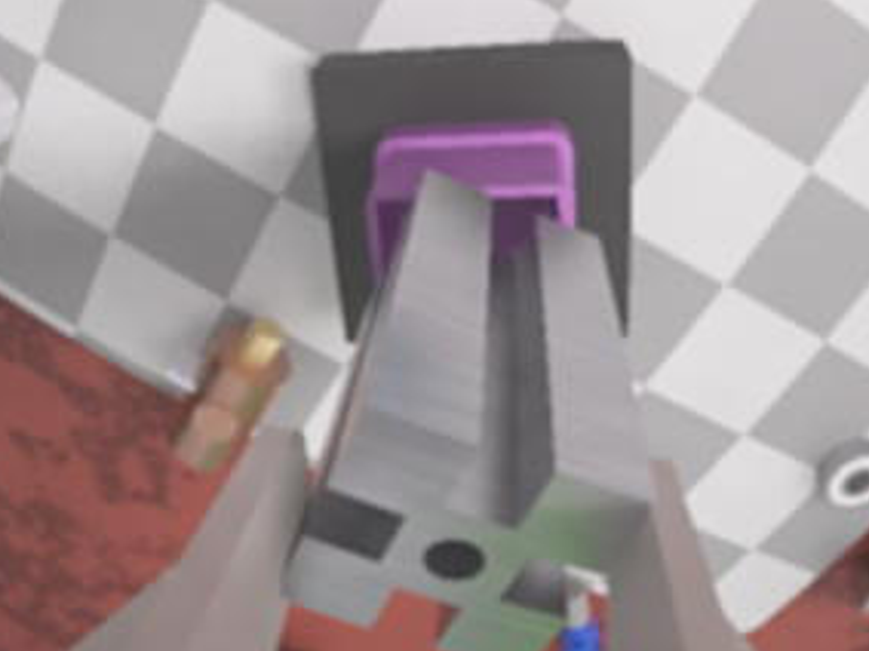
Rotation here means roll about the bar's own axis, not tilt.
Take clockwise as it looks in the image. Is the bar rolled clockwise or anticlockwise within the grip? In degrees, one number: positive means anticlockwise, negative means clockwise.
-19

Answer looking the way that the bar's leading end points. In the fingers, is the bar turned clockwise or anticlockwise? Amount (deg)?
Clockwise, 19°
